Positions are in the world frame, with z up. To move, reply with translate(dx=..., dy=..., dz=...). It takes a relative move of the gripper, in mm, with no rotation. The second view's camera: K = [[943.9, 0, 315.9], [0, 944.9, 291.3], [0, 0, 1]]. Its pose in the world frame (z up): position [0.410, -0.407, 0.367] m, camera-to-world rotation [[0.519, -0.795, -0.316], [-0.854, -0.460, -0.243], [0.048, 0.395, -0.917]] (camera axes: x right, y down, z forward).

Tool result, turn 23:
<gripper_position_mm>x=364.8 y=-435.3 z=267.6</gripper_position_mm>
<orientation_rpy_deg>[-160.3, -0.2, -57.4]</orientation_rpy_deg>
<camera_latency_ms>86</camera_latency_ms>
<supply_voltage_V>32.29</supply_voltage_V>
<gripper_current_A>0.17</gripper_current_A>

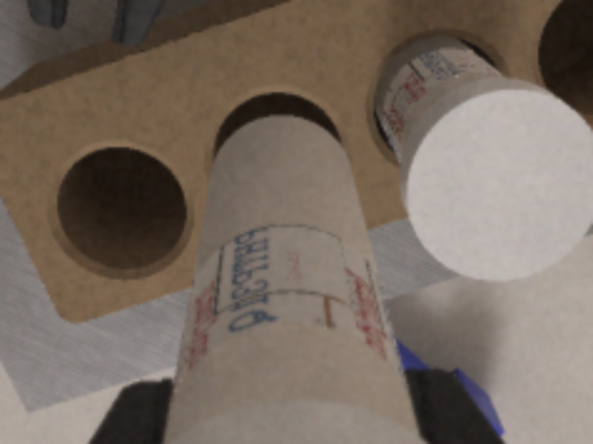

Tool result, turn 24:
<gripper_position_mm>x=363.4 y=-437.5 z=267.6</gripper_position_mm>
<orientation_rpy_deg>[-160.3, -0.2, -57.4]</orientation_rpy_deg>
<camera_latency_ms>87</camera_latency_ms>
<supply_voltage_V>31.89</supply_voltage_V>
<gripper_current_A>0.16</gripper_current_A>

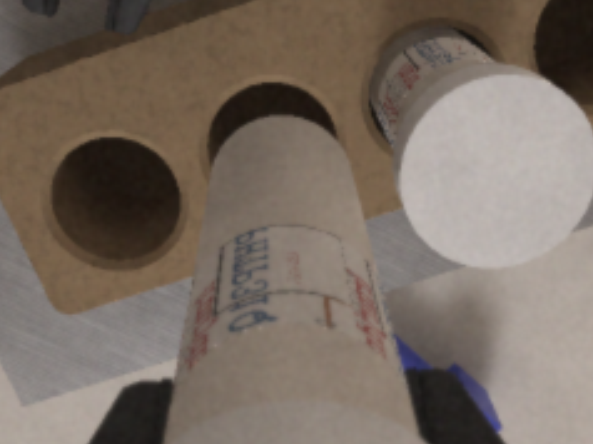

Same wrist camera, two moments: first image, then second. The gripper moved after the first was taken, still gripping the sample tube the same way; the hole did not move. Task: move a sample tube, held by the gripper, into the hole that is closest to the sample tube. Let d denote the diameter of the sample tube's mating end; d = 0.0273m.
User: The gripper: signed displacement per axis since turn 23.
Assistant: x=-1.4 y=-2.2 z=0.0
